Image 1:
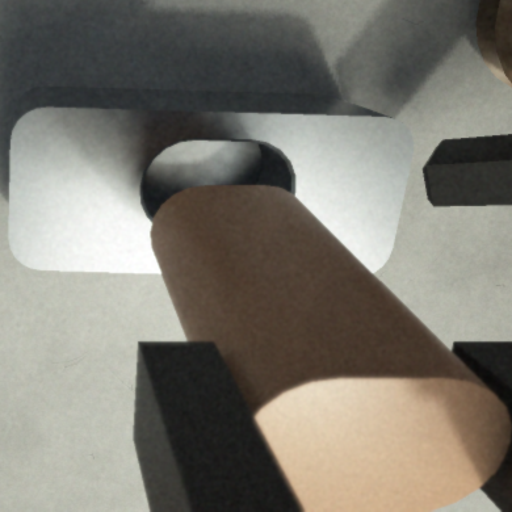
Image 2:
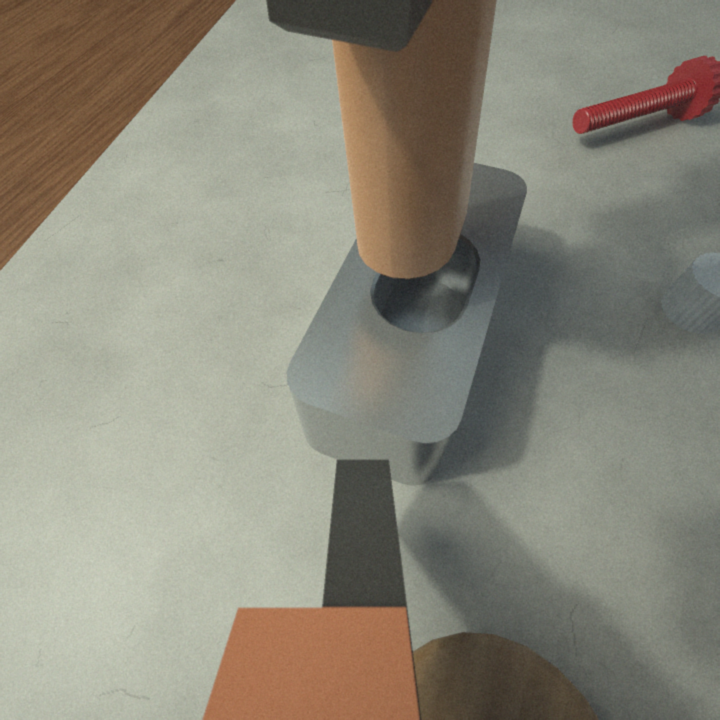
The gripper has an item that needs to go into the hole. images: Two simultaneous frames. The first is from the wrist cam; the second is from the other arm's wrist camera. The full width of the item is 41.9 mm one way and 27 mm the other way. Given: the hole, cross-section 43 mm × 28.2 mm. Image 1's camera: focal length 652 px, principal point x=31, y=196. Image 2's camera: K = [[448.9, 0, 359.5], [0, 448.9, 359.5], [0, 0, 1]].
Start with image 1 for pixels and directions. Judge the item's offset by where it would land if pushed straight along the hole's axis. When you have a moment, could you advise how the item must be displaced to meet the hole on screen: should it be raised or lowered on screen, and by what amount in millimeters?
Raised, 6 mm
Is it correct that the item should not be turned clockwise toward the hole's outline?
No
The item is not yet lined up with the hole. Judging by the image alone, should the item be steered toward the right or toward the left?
Toward the right
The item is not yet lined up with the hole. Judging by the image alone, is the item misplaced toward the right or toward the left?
Toward the left
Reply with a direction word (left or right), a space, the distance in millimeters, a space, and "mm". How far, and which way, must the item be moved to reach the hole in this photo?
right 1 mm
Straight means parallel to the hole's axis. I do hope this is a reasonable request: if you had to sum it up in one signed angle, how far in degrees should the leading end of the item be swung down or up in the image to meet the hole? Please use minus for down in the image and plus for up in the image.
-4°
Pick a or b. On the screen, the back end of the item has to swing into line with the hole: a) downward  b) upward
b
